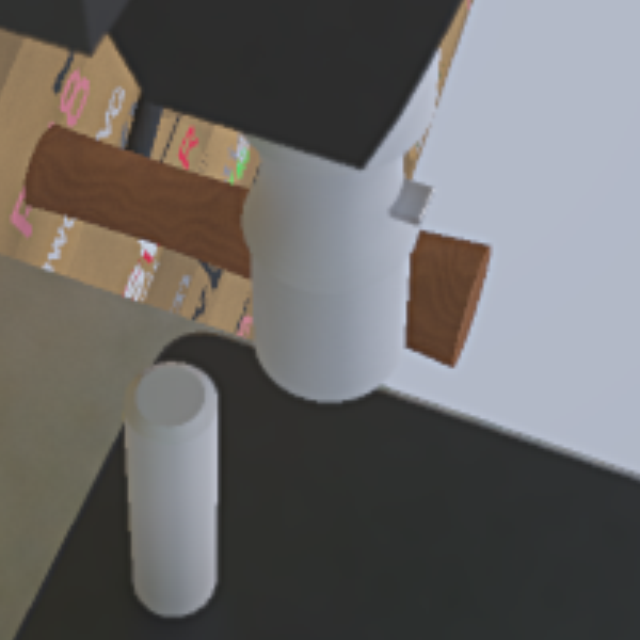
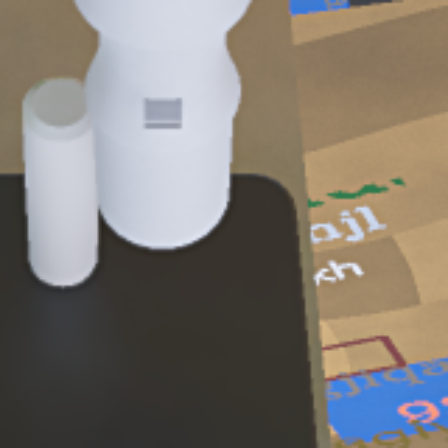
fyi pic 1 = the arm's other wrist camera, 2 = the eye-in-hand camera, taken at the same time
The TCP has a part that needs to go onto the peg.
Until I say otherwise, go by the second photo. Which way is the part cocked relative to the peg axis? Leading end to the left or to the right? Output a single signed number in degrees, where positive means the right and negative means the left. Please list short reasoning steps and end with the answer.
Leading end at (162, 190)
30 mm back along its center line: (162, 26)
If it were straight, that would be at (174, 34)
The difference has a component of 11.5 px to the left
At about 10.17 px/mm, that's 11.5 / 10.17 = 1.1 mm
Its tail end leans asin(1.1 / 30) = 2° that way, so its leading end points to the right
=> +2
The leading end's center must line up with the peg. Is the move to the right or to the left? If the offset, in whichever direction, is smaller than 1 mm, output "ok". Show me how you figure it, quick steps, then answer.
Leading end at (162, 190), peg at (60, 102)
Gap along the axis ≈ 0.5 mm
Pushed straight on, it lands at (162, 192)
Its miss has a component of 104.1 px to the right
Scale that way ≈ 8.71 px/mm
Offset = 104.1 / 8.71 = 12.0 mm
=> left
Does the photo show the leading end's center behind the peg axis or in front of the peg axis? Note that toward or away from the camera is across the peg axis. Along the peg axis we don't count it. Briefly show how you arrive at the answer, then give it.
The second photo: leading end at (162, 190), peg at (60, 102)
The first photo: leading end at (329, 336), peg at (170, 395)
Let g be the gap along the axis, d the offset away from the second photo's camera, and s the offset to the right in the second photo
s ≈ 12.0 mm
In the second photo it looks -10.1 mm out along the axis: 0.55 g + 0.84 d - 0.05 s = -10.1
In the first photo it looks 15.7 mm across the axis (right is positive): -0.9 d + 0.44 s = 15.7
Solving: g = 0.4 mm, d = -11.6 mm
=> in front
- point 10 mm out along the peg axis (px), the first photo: (169, 337)
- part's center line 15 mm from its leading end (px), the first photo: (330, 248)
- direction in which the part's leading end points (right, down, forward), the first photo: [0.00, 0.69, 0.72]
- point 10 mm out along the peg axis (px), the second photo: (59, 53)
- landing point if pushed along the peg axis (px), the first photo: (329, 339)
